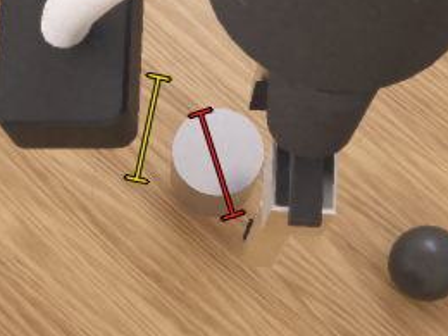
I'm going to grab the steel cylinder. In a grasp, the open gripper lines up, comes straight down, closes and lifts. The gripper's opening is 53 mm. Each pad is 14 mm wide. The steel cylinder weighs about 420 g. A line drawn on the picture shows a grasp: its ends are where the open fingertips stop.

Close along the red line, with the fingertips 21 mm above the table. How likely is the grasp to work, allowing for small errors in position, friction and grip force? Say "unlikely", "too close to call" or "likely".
likely
